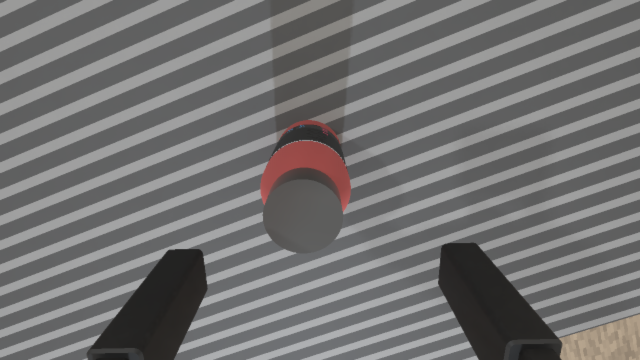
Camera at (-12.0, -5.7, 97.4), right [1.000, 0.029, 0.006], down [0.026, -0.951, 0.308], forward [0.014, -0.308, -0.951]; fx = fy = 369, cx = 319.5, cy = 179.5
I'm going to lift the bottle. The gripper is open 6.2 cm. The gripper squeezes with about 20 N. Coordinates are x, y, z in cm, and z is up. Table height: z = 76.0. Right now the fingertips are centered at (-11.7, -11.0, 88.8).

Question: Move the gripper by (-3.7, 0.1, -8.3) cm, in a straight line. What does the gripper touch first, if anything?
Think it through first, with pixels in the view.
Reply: Path of the gripper's tip: (322, 267) to (242, 172)
Height above the table: 12.8 cm to 4.5 cm
After 5.7 cm, a finger hits the bottle at (341, 194).
Answer: The bottle

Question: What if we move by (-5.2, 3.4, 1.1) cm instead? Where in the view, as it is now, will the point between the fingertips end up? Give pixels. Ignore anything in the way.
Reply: (78, 148)

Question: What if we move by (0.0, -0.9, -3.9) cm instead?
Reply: (320, 233)

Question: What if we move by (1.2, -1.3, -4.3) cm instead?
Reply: (351, 238)

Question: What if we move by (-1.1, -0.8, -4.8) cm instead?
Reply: (293, 219)
